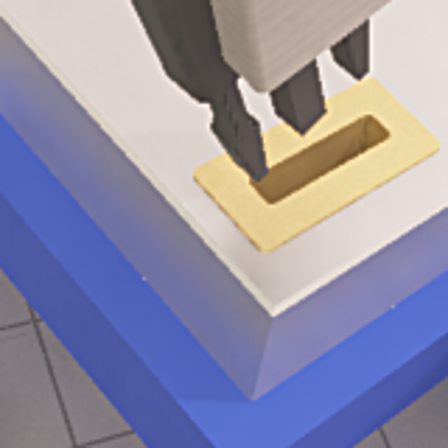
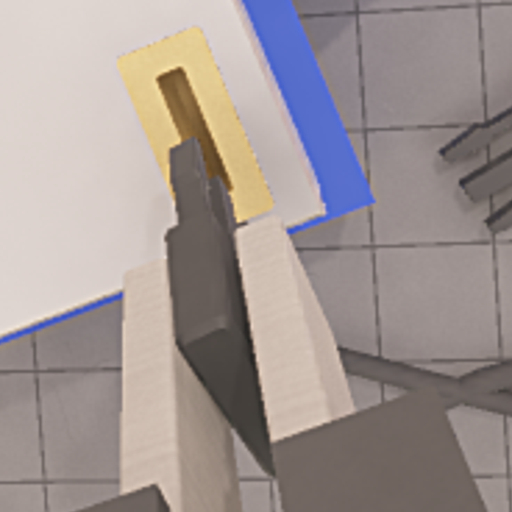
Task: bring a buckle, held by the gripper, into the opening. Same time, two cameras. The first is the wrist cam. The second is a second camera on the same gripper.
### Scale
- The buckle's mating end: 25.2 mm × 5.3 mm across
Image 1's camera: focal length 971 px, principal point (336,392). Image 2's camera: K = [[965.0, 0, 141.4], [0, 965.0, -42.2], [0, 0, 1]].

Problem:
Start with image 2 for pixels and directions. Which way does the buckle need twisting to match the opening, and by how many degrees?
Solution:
Clockwise, 5.4°
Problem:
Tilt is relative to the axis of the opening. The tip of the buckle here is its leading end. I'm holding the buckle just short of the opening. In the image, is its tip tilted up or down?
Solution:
Up
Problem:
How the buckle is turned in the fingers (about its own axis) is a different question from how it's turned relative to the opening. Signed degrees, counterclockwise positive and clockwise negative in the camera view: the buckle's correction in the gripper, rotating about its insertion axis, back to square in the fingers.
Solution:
-5.4°
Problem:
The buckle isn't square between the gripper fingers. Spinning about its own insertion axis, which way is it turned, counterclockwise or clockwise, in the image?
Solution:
counterclockwise
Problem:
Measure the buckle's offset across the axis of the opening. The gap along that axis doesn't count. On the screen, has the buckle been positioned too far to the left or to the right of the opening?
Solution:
It has been positioned too far to the right.
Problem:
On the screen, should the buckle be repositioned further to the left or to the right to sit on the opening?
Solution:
It should be repositioned further to the left.
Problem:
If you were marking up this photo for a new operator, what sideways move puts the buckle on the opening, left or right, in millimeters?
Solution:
Left, 3.6 mm
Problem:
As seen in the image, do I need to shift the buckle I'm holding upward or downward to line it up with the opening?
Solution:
upward
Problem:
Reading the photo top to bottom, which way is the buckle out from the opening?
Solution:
Toward the bottom
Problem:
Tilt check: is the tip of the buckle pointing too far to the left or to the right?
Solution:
left
